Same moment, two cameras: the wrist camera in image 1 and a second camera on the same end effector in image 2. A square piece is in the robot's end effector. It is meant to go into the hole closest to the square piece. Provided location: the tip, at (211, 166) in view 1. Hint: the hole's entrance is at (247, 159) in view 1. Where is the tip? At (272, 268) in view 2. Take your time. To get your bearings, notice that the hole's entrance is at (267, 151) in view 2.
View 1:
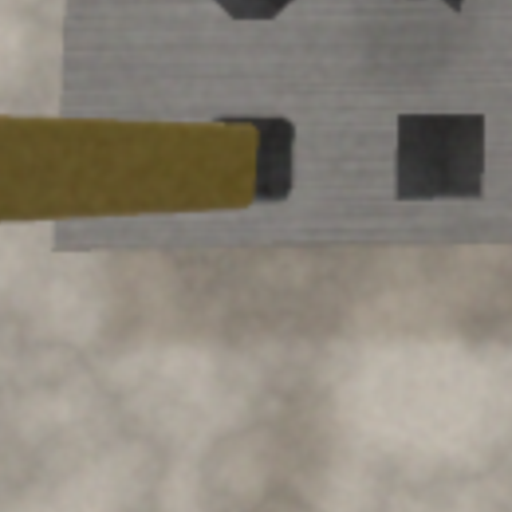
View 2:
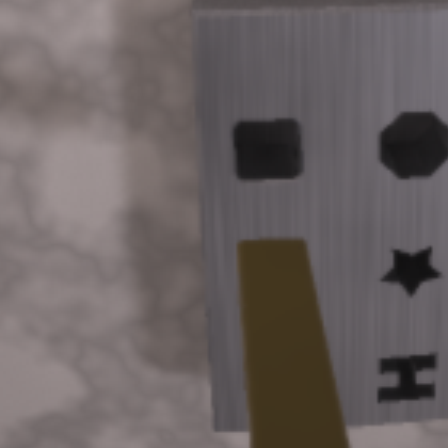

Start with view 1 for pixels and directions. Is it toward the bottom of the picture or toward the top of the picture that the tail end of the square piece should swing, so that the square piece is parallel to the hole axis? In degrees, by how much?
down, 1°
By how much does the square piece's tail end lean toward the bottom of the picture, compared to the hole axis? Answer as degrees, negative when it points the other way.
-1
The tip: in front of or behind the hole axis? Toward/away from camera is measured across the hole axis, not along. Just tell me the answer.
in front
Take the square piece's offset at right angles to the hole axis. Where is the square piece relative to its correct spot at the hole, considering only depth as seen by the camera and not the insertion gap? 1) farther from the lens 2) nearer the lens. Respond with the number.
2
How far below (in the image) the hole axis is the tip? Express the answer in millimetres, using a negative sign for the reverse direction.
1
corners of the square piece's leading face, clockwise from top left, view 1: (169, 124), (258, 123), (252, 209), (163, 210)
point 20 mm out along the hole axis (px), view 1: (147, 164)
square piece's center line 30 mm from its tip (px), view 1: (24, 168)
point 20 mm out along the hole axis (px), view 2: (272, 210)
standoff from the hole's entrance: 22 mm
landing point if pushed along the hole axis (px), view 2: (266, 197)
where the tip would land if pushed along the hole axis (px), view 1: (314, 161)
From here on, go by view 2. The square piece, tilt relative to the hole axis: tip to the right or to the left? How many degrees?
left, 1°
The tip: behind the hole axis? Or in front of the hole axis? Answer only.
behind
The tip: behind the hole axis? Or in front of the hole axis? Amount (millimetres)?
behind, 8 mm
